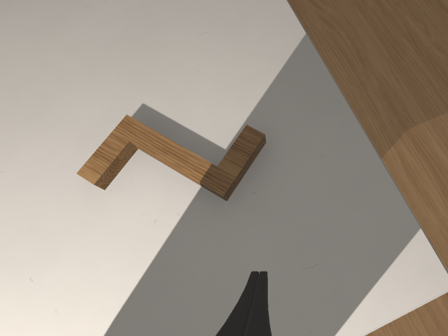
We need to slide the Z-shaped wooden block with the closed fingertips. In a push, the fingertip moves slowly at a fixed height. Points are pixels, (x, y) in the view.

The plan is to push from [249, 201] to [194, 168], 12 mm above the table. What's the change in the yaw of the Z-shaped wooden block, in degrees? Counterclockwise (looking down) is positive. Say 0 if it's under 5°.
0
